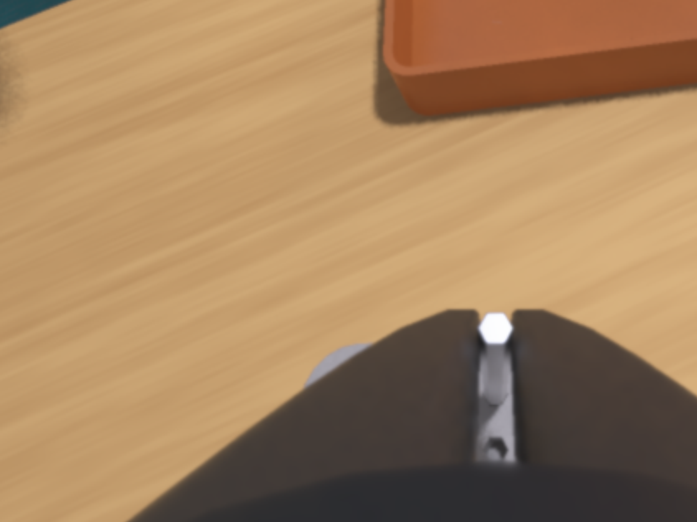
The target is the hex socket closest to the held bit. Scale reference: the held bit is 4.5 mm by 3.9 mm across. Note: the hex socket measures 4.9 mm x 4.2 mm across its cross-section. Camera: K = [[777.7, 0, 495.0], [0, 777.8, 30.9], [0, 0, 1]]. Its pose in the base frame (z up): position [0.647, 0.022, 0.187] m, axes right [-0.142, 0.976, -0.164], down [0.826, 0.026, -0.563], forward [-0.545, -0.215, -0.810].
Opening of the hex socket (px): [495, 393]
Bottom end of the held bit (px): [495, 393]
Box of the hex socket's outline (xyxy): [483, 381, 507, 406]
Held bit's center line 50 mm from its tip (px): [495, 339]
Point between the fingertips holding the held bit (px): [495, 344]
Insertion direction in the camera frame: [0.16, 0.56, 0.81]
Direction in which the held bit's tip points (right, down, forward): [0.00, 0.54, 0.84]
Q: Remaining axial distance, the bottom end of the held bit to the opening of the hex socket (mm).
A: Can't tell exactly when looking along the axis: probably 0 to 12 mm. A side view would help.
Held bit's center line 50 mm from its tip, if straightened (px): [435, 326]
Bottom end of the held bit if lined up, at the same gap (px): [495, 393]
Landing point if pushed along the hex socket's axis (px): [495, 393]
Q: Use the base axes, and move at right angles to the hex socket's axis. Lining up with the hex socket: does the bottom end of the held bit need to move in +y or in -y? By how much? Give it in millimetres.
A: 0.0 mm
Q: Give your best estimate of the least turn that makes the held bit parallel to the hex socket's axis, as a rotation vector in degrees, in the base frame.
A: [10, -1, 0]
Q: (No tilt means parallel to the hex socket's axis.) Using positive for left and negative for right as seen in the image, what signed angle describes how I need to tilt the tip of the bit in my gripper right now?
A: -9°
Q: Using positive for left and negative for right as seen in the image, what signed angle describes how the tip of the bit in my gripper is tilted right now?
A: 9°
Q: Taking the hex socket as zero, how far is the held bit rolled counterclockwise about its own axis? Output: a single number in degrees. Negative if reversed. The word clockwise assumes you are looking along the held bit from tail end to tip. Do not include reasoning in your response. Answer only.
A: 0
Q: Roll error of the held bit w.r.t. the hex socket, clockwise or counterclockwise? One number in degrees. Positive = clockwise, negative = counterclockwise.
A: 0
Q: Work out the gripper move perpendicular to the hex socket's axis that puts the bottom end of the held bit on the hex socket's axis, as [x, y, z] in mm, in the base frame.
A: [0.0, 0.0, 0.0]
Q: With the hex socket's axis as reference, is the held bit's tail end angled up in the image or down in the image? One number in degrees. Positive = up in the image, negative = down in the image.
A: -2
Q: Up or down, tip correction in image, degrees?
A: Down 2°
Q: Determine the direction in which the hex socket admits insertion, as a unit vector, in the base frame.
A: [0.00, 0.00, -1.00]
